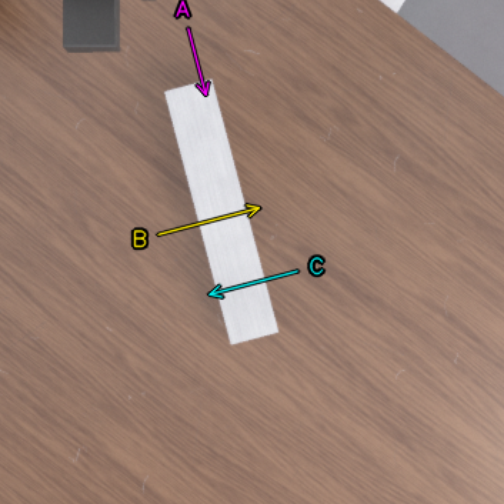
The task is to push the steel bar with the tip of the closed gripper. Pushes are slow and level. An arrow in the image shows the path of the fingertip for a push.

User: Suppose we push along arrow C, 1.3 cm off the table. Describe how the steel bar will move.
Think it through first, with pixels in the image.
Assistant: The push goes from (297, 271) to (209, 294).
In the image, it goes mostly left.
The center of mass is at (222, 212).
The push's line passes below the center of mass.
Pushing left, below the center of mass, turns it clockwise.
Answer: It slides, and turns clockwise by about 25° (seen from above).
